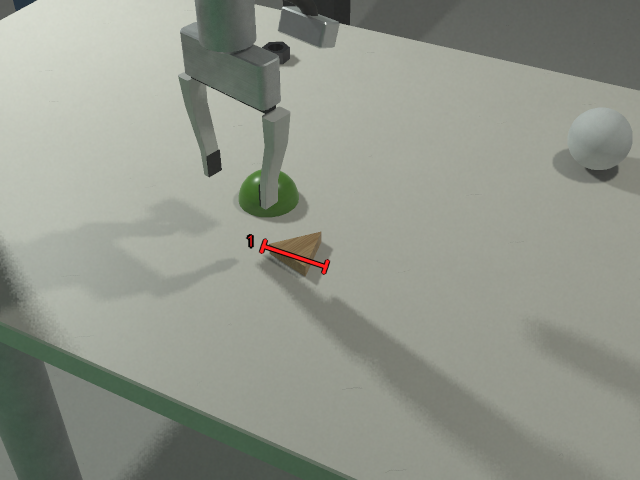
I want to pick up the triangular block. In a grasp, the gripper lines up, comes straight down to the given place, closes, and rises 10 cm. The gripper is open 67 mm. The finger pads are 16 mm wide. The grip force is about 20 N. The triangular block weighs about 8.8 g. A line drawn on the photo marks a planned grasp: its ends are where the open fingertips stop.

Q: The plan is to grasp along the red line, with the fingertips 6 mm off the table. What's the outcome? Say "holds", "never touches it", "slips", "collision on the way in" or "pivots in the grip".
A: holds
